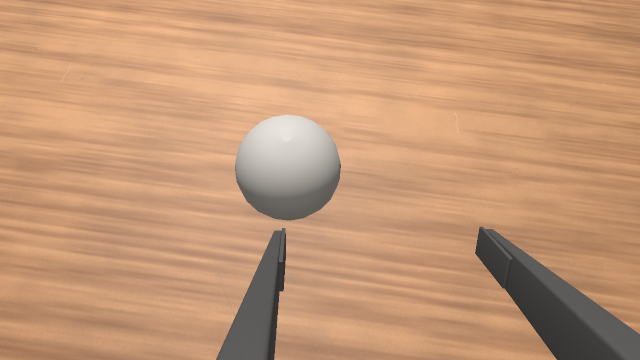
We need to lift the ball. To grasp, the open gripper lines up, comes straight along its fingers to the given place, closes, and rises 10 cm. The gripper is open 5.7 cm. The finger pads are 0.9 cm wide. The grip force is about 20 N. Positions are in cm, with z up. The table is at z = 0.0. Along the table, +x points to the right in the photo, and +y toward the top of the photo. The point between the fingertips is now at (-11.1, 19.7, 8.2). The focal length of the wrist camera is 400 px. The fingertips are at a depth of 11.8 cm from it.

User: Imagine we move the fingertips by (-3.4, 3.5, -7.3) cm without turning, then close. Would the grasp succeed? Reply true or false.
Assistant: false

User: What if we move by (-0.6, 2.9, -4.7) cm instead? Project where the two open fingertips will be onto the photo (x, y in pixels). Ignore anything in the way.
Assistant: (279, 216) and (410, 216)
